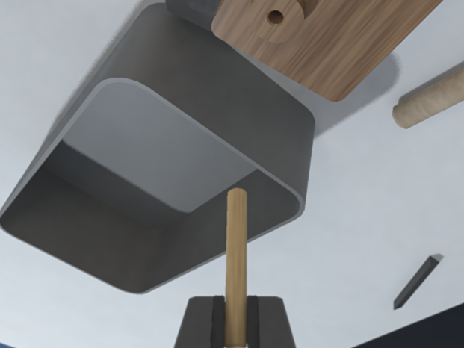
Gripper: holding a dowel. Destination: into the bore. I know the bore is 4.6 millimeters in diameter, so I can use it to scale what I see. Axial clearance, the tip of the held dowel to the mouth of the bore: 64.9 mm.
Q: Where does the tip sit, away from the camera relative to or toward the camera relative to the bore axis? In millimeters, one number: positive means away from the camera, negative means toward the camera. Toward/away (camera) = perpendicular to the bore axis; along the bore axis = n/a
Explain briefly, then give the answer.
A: Tip at x=237, y=192, bore at x=275, y=18
Gap along the axis ≈ 64.9 mm
Pushed straight in, it lands at x=278, y=27
Its miss has a component of 8.2 px away from the camera
Scale that way ≈ 2.94 px/mm
Offset = 8.2 / 2.94 = 2.8 mm
So: +2.8
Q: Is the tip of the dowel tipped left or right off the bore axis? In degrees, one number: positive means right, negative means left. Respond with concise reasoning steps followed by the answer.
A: Tip at x=237, y=192
30 mm back along its center line: x=235, y=335
If it were straight, that would be at x=204, y=325
The difference has a component of 33.7 px right
At about 5.63 px/mm, that's 33.7 / 5.63 = 6.0 mm
Its rear end leans asin(6.0 / 30) = 12° that way, so its tip points left
So: -12
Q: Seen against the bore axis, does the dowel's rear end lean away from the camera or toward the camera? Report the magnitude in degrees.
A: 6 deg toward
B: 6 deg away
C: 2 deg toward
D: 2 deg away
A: B
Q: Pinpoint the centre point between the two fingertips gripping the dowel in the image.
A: x=236, y=304
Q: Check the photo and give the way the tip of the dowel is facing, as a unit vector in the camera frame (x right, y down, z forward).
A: [0.01, -0.83, 0.55]
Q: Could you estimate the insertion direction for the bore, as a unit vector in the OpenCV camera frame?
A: [0.20, -0.74, 0.64]
